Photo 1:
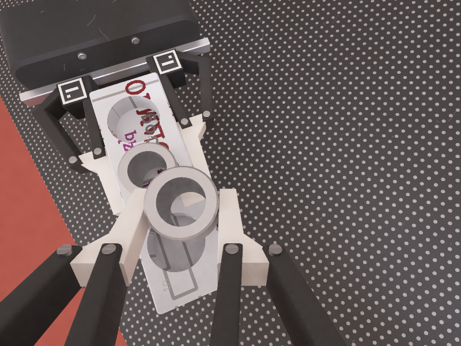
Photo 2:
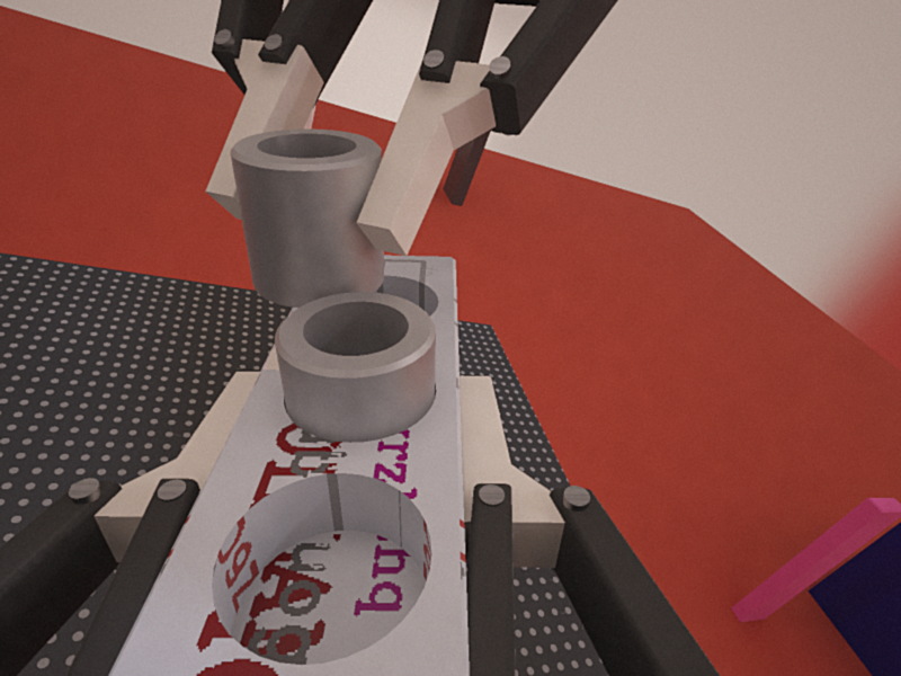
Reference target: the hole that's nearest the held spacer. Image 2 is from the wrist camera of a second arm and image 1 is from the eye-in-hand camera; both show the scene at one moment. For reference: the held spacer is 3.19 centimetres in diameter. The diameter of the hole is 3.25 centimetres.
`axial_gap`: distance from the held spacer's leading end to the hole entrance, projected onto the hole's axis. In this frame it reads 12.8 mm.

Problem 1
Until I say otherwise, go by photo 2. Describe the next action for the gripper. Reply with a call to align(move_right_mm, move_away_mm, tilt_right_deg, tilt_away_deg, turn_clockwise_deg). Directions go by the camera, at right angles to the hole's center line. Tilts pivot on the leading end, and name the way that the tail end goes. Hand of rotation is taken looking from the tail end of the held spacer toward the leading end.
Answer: align(15.3, 8.6, -1, 1, 0)
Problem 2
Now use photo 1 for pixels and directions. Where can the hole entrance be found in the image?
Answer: (176, 241)
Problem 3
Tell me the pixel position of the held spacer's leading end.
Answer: (190, 211)
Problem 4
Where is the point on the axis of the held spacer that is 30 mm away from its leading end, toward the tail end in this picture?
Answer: (181, 201)
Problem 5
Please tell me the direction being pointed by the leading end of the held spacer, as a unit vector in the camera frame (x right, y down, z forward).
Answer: [-0.02, 0.27, 0.96]
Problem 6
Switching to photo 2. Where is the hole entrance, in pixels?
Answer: (380, 300)
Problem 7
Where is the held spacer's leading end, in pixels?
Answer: (320, 276)
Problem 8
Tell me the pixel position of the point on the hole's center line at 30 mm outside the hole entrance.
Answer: (375, 195)
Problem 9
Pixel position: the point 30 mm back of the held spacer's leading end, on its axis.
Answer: (308, 153)
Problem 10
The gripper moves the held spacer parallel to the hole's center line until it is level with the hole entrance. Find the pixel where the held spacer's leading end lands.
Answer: (325, 320)
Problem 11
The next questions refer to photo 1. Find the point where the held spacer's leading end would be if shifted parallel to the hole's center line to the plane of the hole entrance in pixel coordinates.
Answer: (192, 214)
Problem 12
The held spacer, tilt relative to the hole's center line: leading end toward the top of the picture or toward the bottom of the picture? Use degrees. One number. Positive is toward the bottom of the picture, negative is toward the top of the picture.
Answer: 0.4
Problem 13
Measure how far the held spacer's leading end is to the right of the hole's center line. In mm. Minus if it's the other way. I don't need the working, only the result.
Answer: 8
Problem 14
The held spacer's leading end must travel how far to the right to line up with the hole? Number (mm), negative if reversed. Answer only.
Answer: -8
